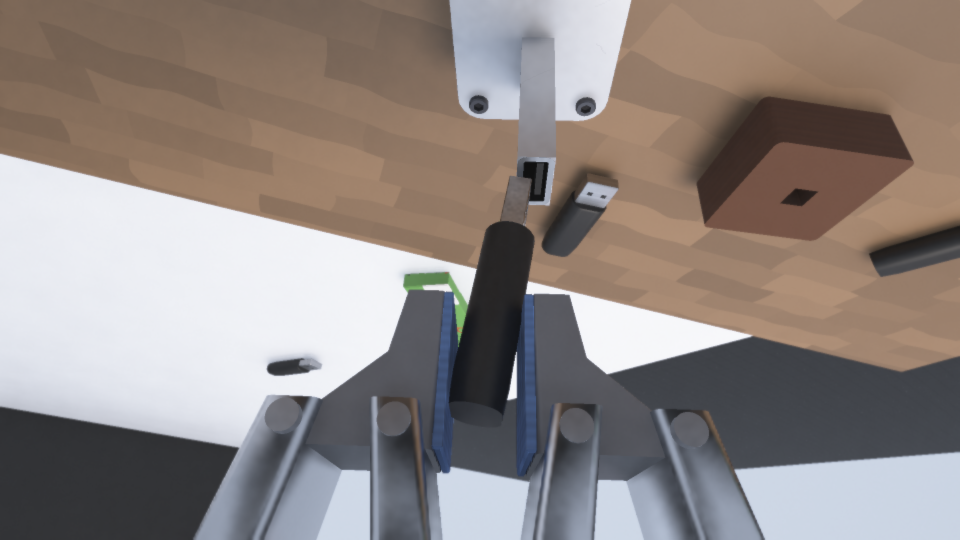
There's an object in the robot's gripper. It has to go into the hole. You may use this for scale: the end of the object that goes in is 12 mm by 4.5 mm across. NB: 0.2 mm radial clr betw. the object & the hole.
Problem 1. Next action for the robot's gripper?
Tilt the object's back end 7 degrees right, pivoting on its tip. Move the object 3 mm right and 2 mm closer to the camera. Then push it straight in.

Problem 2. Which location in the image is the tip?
[518, 195]

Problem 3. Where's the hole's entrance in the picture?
[534, 182]

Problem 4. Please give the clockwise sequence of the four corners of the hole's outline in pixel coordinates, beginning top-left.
[523, 161], [549, 161], [544, 201], [521, 200]

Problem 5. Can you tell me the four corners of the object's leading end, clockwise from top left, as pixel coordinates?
[509, 174], [532, 177], [527, 215], [506, 212]

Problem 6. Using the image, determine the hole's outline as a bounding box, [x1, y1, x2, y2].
[521, 161, 549, 201]

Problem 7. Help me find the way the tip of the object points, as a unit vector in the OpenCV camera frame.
[0.19, -0.84, 0.51]

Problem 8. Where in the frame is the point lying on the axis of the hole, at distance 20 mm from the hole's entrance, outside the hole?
[533, 265]

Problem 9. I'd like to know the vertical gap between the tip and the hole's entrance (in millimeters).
2 mm

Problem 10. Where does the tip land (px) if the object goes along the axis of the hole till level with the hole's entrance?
[519, 187]

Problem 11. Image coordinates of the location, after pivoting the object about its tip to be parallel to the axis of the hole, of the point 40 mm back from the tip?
[512, 384]
